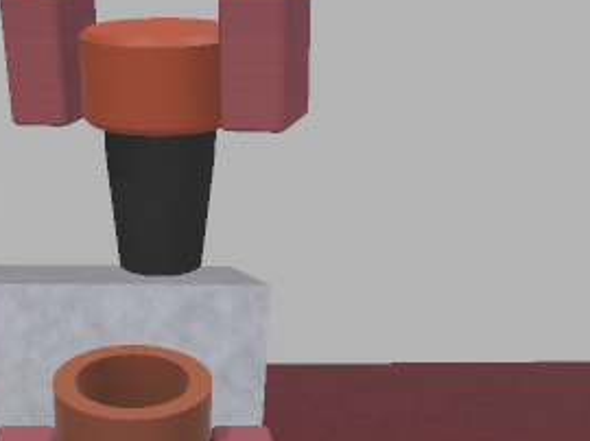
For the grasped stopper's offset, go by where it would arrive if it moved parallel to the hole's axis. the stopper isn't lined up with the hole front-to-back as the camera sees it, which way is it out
back, away from the camera

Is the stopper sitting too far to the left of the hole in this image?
No

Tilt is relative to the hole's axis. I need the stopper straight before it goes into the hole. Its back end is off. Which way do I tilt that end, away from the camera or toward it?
Toward the camera.
